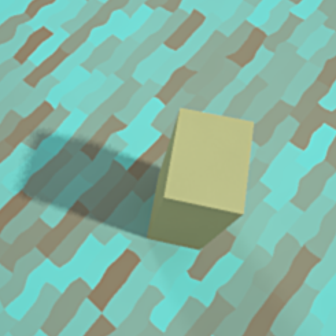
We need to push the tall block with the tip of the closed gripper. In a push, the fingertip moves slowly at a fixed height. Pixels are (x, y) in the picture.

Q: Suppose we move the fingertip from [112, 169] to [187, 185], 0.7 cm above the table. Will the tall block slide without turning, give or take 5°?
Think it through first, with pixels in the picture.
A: In the picture, it goes mostly right.
The center of mass is at [191, 190]. Projected to the push's height, it's at [180, 207].
The push's line passes above the center of mass.
Pushing right, above the center of mass, turns it clockwise.
Answer: No.
